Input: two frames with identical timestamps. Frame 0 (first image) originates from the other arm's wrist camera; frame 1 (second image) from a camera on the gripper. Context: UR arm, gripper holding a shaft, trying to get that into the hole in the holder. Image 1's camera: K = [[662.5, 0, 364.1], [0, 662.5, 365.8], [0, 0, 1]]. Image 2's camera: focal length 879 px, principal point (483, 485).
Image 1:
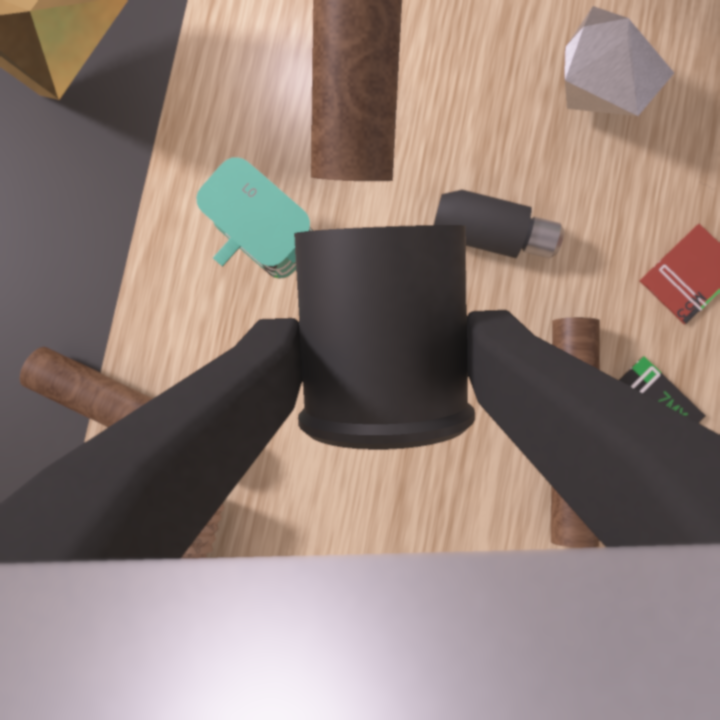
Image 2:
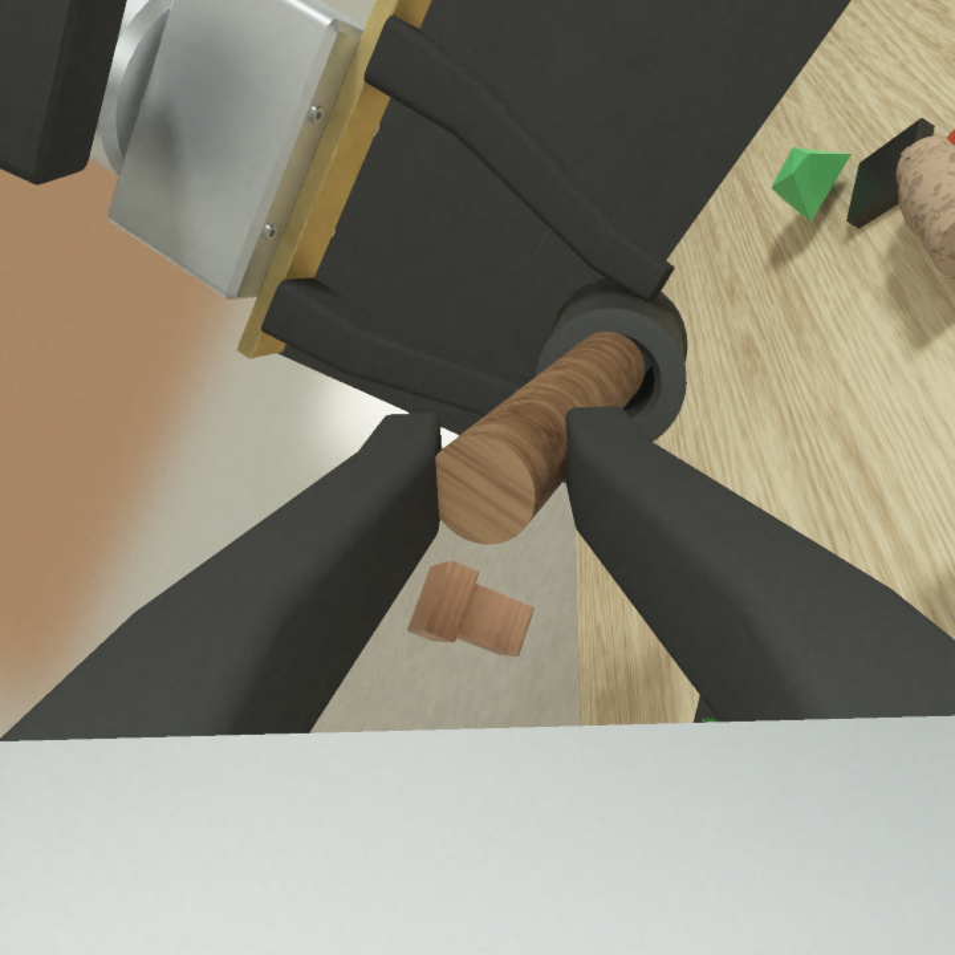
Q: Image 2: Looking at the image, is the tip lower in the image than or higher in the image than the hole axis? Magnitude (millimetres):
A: Higher, 6.2 mm

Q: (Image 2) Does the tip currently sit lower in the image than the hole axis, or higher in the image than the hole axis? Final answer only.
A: Higher

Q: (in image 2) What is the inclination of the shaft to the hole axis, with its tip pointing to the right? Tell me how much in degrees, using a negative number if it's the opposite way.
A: 10

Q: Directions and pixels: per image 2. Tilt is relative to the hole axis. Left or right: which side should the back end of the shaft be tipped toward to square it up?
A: Right
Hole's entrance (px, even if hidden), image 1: (379, 229)
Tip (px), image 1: (351, 178)
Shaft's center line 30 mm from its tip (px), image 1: (357, 17)
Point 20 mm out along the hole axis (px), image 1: (376, 132)
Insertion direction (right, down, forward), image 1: [0.04, 0.99, 0.17]
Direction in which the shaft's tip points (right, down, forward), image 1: [-0.04, 0.95, 0.32]
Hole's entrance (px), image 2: (609, 383)
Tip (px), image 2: (607, 368)
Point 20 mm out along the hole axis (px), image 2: (605, 406)
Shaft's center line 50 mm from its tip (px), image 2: (543, 430)
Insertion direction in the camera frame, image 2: [0.18, -0.36, 0.92]
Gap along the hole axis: 10.5 mm
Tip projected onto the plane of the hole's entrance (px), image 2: (609, 358)
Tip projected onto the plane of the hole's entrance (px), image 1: (354, 230)
